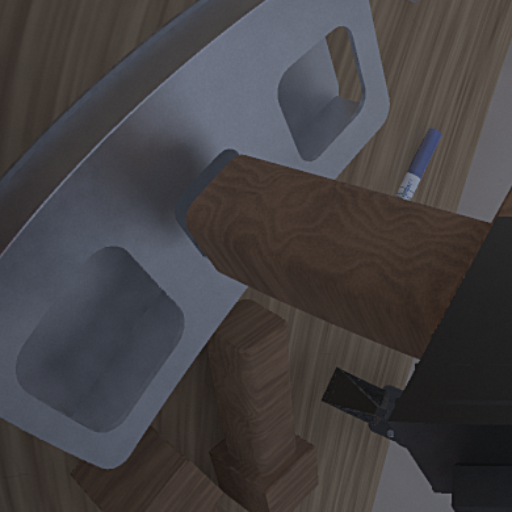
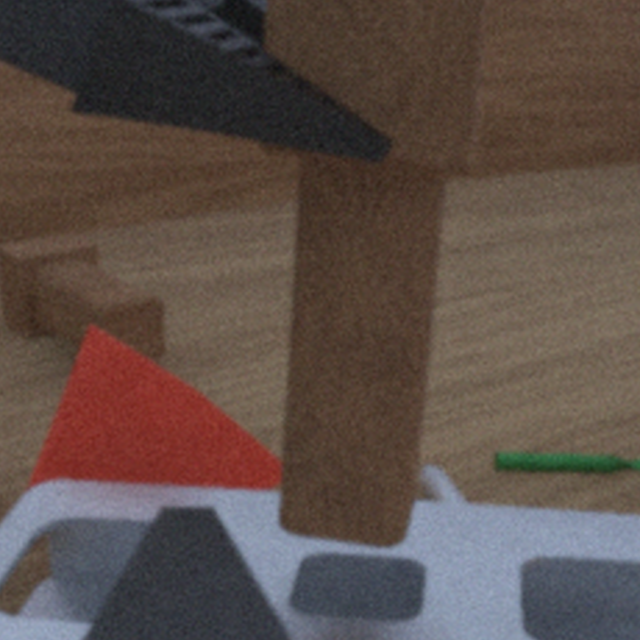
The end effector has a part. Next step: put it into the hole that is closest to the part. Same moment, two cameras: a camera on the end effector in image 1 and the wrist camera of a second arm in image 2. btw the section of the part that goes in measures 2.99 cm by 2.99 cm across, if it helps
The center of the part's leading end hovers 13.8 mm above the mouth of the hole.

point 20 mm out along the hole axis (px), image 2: (361, 509)
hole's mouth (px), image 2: (359, 585)

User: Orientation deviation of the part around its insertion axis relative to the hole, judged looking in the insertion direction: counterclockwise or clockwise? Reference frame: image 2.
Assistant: clockwise
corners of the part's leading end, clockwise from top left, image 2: (300, 490), (410, 505), (398, 550), (279, 533)

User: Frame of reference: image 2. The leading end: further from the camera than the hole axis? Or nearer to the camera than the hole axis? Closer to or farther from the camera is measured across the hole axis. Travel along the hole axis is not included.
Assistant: further
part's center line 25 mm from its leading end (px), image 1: (287, 235)
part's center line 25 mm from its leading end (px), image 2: (356, 418)
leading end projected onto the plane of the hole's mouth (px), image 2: (346, 570)
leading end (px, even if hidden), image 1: (230, 214)

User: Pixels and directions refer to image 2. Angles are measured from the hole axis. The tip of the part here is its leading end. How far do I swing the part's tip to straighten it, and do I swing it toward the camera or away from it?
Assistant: 2.9°, away from the camera
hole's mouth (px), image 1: (219, 205)
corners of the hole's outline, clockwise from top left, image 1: (232, 140), (264, 202), (210, 266), (168, 209)
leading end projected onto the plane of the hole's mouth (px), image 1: (203, 200)
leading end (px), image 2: (347, 519)
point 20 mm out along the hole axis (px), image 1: (258, 225)

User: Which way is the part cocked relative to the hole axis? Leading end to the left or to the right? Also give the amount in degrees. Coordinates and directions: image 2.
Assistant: left, 3.8°
